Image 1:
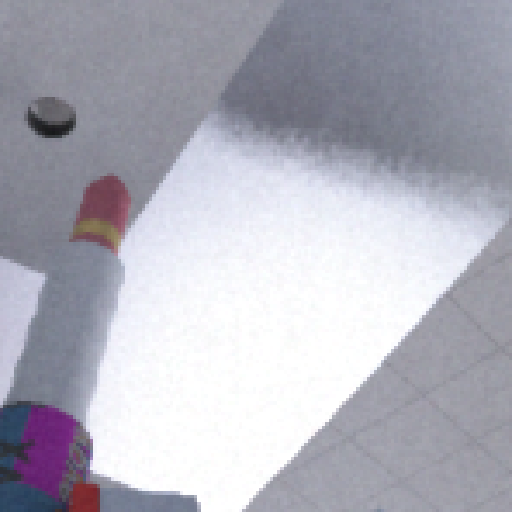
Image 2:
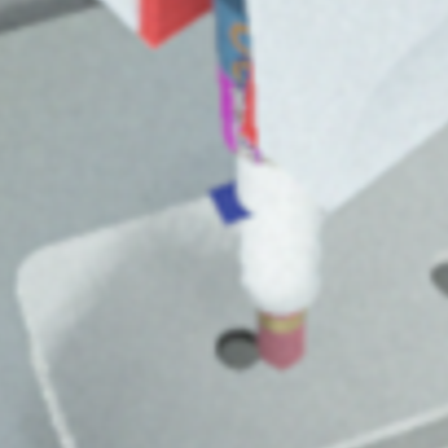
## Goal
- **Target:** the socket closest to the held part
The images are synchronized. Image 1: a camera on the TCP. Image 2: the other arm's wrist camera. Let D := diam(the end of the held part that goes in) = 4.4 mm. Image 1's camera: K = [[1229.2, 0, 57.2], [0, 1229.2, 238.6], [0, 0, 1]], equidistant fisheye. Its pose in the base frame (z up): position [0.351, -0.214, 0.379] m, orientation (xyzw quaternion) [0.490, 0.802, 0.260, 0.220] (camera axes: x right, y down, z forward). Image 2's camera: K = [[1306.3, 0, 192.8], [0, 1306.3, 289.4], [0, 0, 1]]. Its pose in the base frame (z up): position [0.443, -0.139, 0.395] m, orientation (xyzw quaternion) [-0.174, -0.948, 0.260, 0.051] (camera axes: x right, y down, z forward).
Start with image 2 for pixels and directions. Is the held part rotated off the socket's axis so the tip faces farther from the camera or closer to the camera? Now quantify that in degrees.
4° closer
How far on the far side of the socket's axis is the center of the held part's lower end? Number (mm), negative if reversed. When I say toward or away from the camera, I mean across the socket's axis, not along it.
-5
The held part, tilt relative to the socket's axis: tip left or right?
Right
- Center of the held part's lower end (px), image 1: x=111, y=184
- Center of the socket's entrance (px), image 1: x=51, y=118
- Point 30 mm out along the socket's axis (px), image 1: x=11, y=332
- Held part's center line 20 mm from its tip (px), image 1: x=69, y=330
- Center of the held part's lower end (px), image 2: x=281, y=361
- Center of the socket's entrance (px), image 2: x=239, y=348
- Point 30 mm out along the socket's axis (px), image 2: x=252, y=171
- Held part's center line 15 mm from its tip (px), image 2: x=280, y=265
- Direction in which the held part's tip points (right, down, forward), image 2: [0.06, 0.58, 0.82]
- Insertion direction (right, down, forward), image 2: [-0.01, 0.51, 0.86]
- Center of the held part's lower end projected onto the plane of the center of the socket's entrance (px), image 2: x=276, y=399
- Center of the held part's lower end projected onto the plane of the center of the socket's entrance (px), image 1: x=116, y=135
